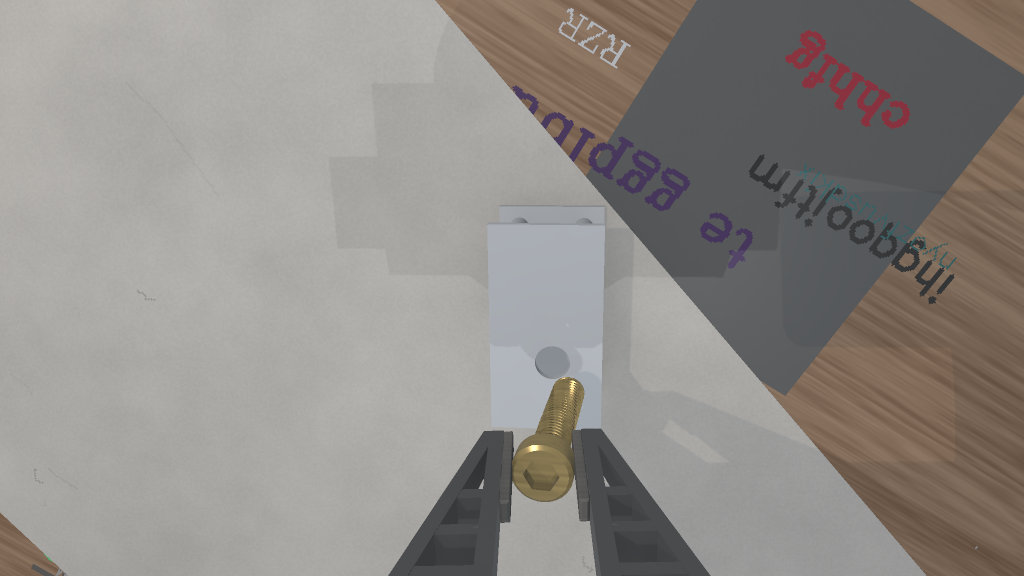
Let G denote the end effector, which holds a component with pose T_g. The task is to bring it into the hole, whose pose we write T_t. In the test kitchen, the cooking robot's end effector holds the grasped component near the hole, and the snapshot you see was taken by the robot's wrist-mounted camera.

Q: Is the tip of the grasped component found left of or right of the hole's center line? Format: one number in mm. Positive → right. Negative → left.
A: 4.8
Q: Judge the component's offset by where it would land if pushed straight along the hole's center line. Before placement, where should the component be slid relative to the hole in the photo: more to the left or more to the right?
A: It should be slid more to the left.
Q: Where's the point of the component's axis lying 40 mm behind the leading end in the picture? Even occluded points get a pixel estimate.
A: [541, 475]
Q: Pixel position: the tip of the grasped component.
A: [568, 391]
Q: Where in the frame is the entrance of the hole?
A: [552, 362]
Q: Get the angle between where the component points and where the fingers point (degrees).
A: 10.1 degrees
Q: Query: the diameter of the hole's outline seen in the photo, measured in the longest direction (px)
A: 35 px
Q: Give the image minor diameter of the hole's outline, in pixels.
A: 32 px
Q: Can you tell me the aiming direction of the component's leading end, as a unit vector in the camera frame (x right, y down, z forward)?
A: [0.20, -0.28, 0.94]
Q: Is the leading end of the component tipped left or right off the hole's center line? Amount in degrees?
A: Right, 5.3 degrees
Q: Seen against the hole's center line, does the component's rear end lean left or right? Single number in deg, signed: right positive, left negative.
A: -5.3
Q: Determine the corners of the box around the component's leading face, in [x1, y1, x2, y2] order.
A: [552, 376, 584, 406]
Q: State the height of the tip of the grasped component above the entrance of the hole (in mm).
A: 12.7 mm
